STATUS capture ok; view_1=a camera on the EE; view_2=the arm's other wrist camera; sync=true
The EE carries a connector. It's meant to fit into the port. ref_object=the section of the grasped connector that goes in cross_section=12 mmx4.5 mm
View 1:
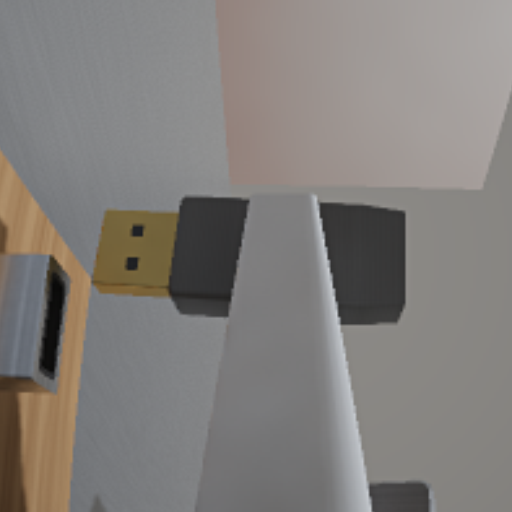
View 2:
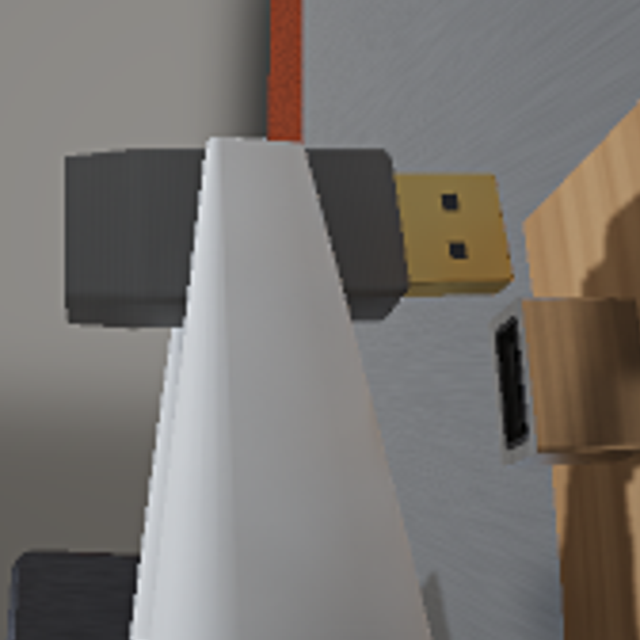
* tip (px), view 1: (101, 251)
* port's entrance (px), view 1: (52, 325)
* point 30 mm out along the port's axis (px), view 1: (278, 332)
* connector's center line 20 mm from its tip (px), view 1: (233, 258)
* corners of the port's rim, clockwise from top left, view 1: (53, 275), (64, 288), (53, 374), (40, 366)
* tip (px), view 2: (497, 233)
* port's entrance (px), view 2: (511, 383)
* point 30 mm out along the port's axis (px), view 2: (235, 382)
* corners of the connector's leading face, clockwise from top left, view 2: (495, 172), (515, 279), (499, 294), (480, 190)
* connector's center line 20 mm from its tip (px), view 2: (311, 236)
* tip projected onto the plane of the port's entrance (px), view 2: (524, 234)
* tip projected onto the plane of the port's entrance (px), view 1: (82, 250)
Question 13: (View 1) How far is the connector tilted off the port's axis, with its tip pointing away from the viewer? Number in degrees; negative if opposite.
2
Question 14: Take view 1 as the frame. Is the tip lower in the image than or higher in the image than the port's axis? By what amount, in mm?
10.7 mm higher
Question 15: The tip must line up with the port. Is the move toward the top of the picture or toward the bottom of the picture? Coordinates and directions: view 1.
down
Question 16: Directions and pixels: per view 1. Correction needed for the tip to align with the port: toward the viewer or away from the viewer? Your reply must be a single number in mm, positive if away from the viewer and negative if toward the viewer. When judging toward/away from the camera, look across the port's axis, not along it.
-12.1
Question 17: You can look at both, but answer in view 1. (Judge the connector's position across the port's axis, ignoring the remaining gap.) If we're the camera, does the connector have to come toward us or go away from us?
toward us
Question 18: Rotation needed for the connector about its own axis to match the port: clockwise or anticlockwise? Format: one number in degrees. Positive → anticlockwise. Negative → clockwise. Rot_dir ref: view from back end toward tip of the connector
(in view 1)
0
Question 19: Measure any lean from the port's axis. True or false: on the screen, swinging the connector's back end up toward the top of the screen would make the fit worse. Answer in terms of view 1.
False
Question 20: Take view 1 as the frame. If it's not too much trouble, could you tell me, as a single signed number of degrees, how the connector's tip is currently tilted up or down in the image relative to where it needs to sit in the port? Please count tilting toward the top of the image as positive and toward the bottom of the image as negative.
+2°
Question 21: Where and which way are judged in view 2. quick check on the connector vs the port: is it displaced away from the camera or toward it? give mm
toward the camera, 2.5 mm
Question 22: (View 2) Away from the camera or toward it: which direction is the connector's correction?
Away from the camera.
